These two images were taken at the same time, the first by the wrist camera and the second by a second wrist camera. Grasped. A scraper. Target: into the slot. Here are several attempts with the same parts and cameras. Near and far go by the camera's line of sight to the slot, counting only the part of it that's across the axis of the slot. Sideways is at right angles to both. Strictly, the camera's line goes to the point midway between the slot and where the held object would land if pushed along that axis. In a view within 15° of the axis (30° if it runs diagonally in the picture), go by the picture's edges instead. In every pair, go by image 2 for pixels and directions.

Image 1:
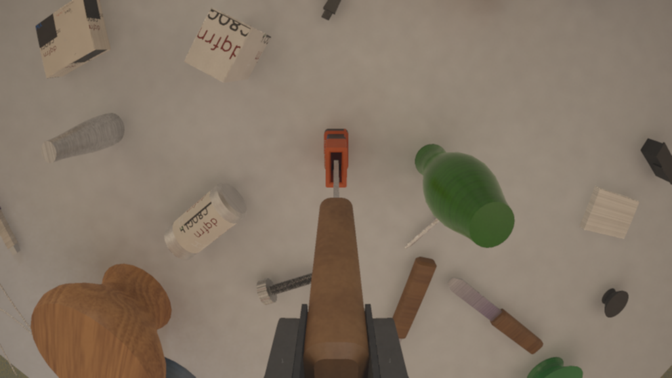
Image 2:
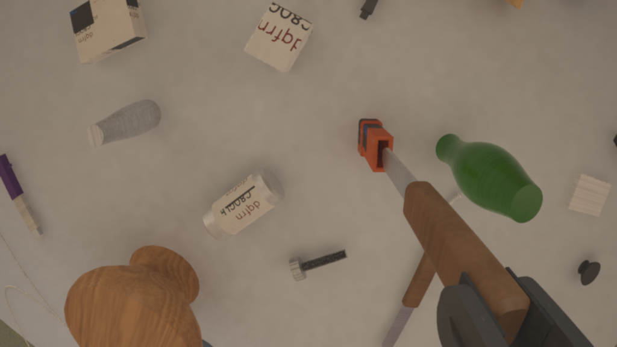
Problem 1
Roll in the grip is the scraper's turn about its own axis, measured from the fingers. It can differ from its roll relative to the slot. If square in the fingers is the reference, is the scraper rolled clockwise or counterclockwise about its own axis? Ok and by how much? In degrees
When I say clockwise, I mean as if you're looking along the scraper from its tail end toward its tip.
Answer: 0.0°

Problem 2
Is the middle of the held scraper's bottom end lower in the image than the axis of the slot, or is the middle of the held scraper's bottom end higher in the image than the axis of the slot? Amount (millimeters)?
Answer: 0.0 mm

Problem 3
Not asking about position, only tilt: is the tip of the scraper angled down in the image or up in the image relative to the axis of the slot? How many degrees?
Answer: 0.0°

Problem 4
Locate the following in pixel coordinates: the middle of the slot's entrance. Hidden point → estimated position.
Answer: (383, 154)

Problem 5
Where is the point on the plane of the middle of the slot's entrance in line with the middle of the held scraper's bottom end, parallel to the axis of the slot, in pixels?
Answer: (383, 154)

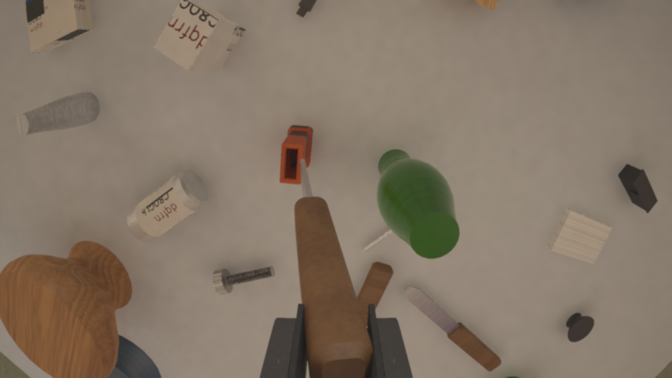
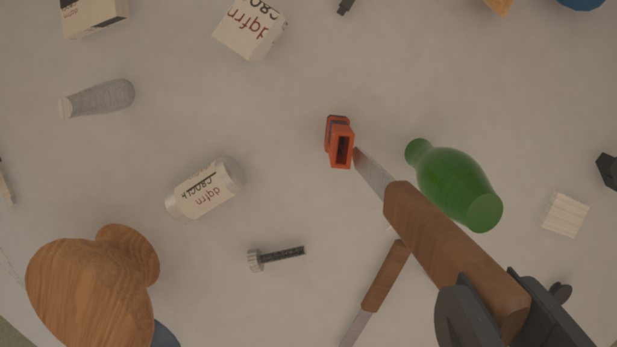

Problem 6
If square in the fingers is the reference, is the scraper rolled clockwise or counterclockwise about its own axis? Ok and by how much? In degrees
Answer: 0.0°

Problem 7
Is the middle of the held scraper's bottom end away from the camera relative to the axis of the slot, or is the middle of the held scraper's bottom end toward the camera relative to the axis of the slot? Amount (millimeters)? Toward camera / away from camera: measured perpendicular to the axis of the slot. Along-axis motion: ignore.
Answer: away, 3.3 mm

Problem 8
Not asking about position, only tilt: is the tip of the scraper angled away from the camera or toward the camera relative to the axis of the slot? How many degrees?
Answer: toward, 3.7°

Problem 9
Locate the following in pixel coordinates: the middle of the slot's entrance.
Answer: (342, 150)

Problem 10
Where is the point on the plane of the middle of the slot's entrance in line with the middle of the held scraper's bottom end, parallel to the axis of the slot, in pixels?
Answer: (352, 152)

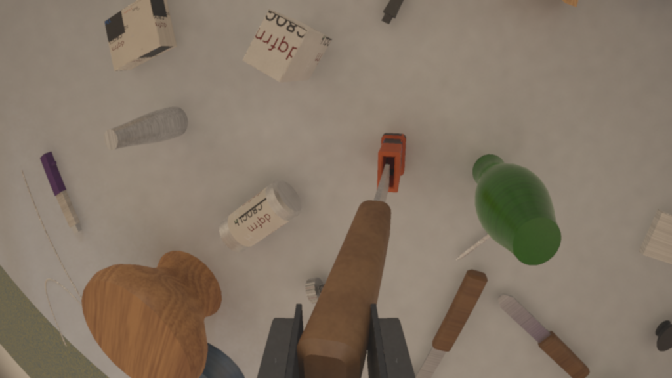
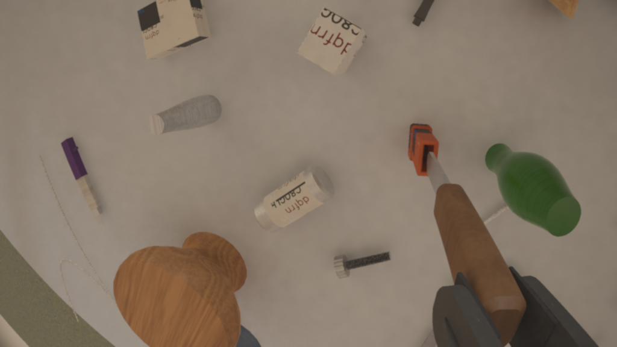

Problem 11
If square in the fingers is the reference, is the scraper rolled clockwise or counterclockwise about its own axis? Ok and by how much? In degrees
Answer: clockwise, 0.1°

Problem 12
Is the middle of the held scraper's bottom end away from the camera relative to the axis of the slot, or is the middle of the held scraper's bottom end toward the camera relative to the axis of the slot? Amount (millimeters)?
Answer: 0.0 mm

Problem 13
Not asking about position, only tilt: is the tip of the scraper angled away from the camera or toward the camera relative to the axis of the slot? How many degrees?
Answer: 0.0°

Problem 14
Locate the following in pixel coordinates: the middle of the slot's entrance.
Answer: (428, 158)

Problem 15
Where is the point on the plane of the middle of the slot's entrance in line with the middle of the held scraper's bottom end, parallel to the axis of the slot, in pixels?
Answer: (428, 158)

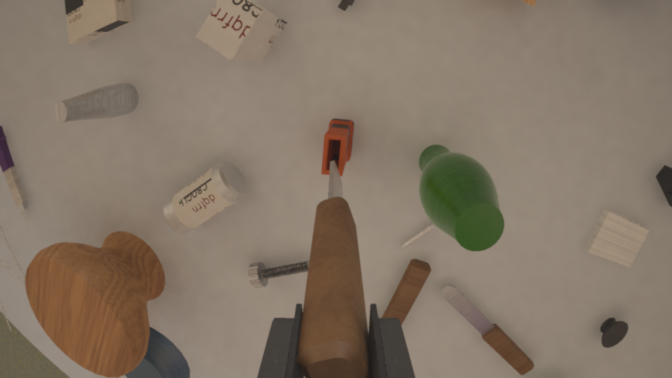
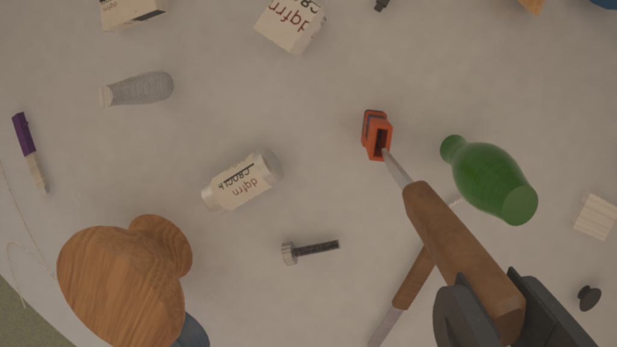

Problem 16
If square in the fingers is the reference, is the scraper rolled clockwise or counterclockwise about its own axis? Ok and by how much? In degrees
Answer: counterclockwise, 18.8°

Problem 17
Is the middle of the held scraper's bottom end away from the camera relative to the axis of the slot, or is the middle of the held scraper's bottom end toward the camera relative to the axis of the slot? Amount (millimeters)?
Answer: away, 6.3 mm

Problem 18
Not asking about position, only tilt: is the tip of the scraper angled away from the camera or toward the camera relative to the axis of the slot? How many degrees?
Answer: toward, 2.9°

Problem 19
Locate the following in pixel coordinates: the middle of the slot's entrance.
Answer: (381, 143)

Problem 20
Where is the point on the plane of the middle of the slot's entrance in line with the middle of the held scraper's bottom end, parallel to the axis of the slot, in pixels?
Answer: (383, 154)
